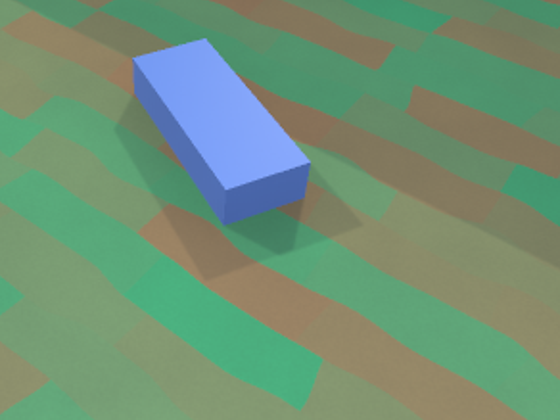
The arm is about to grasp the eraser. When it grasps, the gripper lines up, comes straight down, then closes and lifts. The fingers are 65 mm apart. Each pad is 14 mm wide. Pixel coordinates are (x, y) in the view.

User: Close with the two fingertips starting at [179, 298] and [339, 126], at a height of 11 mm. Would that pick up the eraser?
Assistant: No
